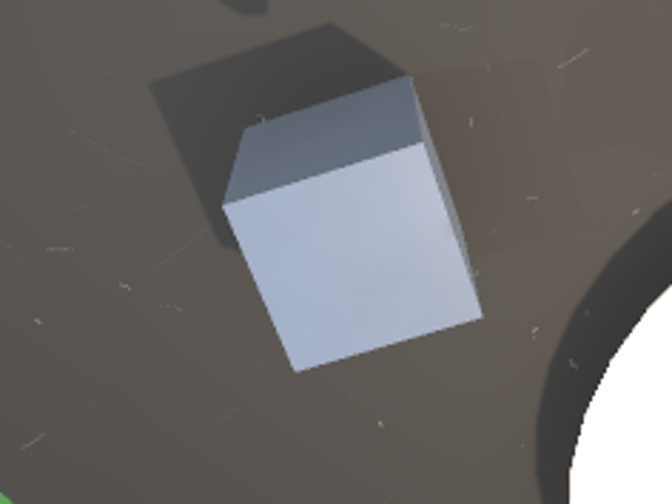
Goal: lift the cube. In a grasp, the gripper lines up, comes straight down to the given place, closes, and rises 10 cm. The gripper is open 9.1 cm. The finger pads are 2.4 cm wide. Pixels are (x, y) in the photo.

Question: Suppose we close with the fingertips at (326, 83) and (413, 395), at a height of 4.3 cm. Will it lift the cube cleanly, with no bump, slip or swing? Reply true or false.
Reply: true
